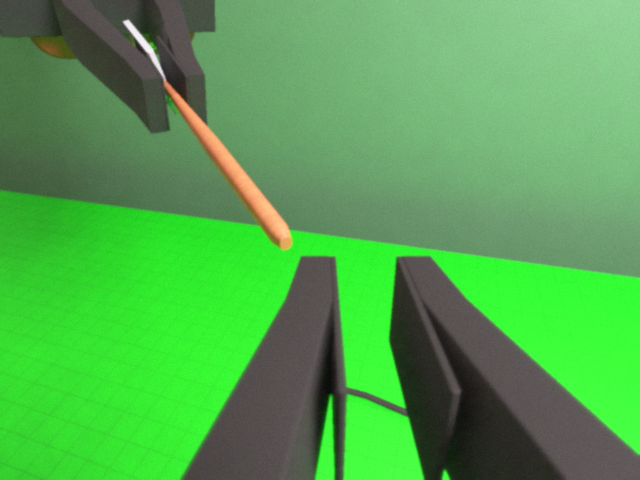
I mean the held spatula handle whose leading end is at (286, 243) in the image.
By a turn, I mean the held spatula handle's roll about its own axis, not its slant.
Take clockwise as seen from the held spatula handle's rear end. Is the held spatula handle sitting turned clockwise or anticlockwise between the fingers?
Clockwise
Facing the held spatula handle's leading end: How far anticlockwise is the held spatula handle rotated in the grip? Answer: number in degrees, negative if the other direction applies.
+15.7
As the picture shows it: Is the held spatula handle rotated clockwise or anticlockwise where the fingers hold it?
Anticlockwise
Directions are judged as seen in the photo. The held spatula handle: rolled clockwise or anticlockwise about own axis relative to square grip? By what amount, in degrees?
15.7° anticlockwise
